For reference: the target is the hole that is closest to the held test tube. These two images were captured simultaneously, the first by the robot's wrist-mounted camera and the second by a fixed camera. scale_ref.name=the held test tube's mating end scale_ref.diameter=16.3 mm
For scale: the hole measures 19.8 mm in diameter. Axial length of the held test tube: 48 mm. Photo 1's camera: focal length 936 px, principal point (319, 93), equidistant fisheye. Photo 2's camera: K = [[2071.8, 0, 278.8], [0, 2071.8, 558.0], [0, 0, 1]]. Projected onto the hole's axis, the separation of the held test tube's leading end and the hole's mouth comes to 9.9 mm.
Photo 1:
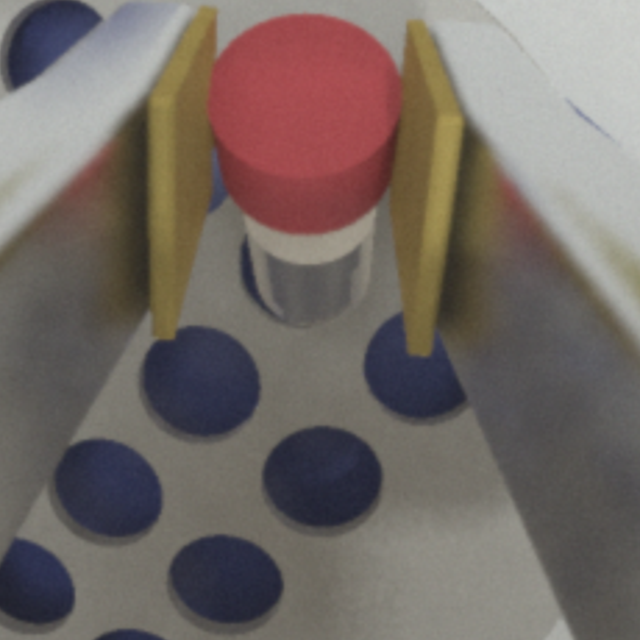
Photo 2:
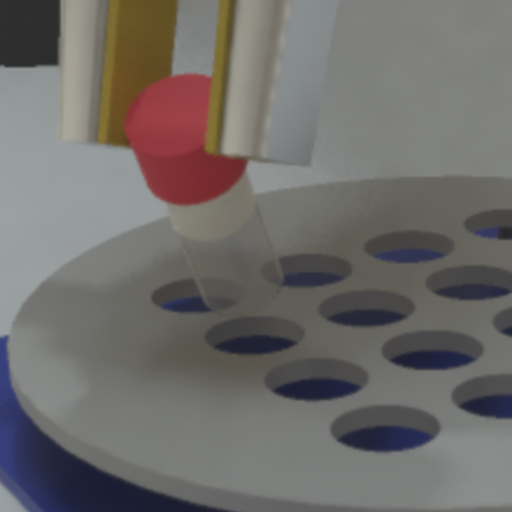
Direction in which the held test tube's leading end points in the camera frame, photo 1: [0.01, 0.55, 0.84]
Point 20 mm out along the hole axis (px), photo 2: (250, 239)
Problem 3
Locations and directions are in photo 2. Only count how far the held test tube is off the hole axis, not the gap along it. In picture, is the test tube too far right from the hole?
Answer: No
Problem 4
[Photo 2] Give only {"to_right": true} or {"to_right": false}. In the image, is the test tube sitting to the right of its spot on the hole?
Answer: {"to_right": false}
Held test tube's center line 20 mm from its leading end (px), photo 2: (217, 220)
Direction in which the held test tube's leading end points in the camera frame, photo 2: [0.23, 0.52, 0.82]
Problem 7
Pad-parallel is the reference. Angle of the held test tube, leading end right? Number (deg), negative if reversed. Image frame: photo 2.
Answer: -3
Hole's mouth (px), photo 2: (254, 335)
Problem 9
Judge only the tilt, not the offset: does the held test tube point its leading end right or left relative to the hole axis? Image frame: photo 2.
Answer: Right
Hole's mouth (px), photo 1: (301, 265)
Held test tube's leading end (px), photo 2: (243, 287)
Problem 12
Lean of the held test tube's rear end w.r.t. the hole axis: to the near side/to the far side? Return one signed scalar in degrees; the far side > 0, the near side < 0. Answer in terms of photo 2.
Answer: -28
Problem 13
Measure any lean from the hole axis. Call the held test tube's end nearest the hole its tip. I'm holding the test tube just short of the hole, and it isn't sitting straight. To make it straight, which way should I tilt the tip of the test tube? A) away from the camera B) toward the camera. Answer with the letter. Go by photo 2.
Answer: B
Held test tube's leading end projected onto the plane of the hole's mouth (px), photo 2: (245, 333)
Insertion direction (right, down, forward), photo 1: [0.01, 0.05, 1.00]
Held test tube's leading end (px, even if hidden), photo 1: (312, 275)
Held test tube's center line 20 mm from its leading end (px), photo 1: (309, 215)
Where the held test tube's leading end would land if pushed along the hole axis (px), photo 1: (314, 266)
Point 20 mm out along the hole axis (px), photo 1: (296, 285)
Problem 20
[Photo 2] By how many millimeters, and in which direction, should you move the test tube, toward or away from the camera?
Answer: 0.9 mm toward the camera
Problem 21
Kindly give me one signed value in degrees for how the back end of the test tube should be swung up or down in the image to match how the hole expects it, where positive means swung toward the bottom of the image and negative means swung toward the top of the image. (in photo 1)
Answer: +30°
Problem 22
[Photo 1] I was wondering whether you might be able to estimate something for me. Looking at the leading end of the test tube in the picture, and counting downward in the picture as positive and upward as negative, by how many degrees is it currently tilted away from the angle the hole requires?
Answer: +30°
